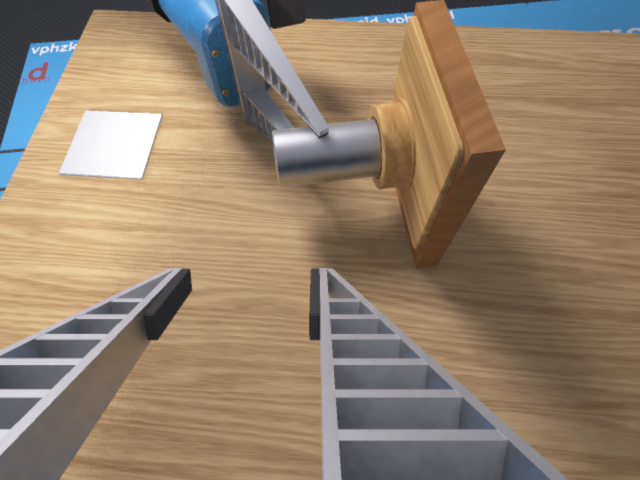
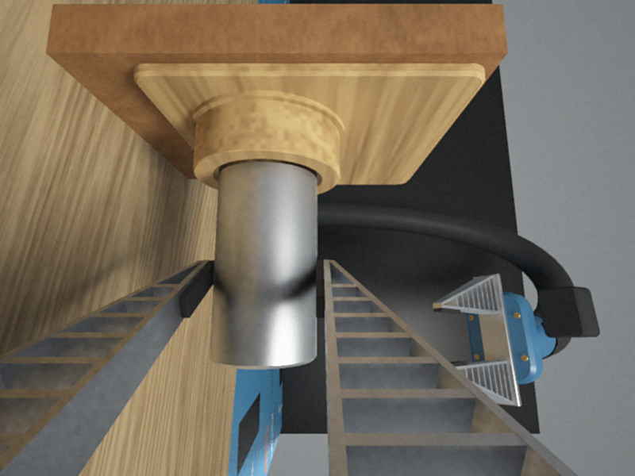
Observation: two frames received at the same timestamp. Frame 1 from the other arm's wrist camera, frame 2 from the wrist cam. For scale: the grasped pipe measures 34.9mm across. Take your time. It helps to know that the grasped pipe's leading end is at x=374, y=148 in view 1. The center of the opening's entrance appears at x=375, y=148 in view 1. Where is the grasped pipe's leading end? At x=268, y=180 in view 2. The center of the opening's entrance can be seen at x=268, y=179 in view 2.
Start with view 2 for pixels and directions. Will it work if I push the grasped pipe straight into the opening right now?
Yes. It's lined up and straight, so slide it straight in.
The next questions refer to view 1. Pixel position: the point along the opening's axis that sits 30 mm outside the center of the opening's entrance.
x=327, y=153
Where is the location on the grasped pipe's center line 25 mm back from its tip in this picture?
x=335, y=152
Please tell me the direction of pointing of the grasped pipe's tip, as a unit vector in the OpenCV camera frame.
[0.99, -0.12, 0.04]
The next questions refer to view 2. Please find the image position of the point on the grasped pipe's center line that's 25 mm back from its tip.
x=267, y=248
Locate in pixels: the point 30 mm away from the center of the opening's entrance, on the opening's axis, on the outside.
x=266, y=262
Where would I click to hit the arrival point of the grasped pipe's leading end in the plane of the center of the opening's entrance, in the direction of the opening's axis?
x=268, y=179
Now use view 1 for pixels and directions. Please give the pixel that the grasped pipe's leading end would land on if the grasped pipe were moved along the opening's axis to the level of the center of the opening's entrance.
x=375, y=148
